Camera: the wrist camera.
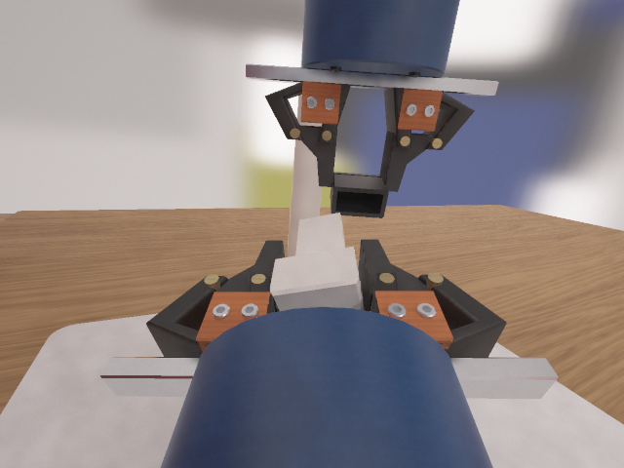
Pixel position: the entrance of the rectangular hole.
(359, 202)

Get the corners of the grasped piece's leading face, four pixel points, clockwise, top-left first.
(299, 219), (340, 212), (342, 226), (303, 233)

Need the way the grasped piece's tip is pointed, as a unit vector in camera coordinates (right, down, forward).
[0.02, -0.58, 0.82]

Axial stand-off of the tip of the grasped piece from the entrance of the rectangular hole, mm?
10 mm

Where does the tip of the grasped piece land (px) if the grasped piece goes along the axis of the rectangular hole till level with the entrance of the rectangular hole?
(321, 214)

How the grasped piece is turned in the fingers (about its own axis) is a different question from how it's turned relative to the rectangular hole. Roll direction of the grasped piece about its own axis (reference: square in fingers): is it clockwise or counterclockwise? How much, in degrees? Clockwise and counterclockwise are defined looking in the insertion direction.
counterclockwise, 11 deg

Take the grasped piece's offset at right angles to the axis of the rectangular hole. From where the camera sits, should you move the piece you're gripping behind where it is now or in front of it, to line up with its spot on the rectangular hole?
In front

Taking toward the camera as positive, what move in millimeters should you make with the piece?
4 mm

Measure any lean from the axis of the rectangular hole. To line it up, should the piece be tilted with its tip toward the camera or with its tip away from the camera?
Tilt it 6° with its tip away from the camera.

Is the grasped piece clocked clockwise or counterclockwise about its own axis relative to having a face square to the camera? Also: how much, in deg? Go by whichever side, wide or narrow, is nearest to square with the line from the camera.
counterclockwise, 11 deg

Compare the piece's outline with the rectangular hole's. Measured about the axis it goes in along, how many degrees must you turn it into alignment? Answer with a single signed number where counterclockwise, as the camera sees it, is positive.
-16 degrees

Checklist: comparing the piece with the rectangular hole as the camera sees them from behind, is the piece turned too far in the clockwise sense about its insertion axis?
No
